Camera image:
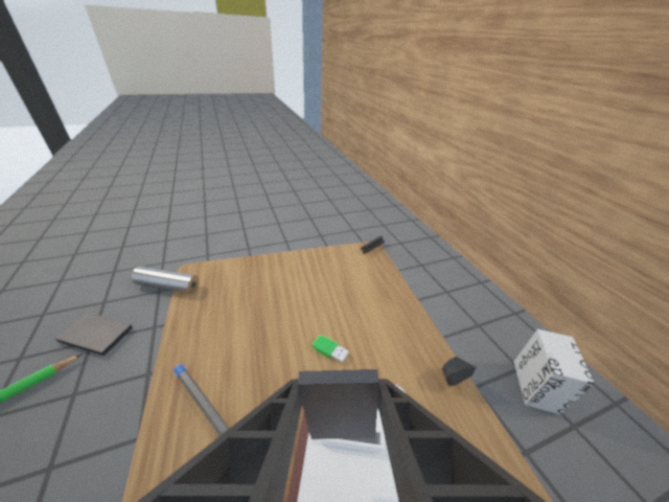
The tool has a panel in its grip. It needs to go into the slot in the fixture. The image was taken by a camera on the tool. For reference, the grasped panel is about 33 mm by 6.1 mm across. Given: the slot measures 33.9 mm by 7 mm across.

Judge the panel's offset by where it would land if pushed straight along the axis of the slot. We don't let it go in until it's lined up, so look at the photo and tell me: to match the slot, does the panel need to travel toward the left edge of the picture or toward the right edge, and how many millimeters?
Toward the right edge, 5 mm

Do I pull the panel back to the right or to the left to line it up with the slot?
right

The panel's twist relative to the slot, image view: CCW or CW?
CCW

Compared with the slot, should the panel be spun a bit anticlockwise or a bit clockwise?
clockwise

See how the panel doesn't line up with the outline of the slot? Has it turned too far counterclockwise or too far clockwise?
counterclockwise

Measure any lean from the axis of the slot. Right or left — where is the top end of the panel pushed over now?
It is pushed over to the left.

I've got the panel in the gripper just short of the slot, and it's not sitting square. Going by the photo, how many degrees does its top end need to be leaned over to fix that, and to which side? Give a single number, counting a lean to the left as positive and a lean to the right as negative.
-6°

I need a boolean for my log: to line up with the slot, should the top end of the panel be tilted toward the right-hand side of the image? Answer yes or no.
yes

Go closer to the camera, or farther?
Farther.

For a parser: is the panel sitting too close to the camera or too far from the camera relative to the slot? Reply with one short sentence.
It is too close to the camera.
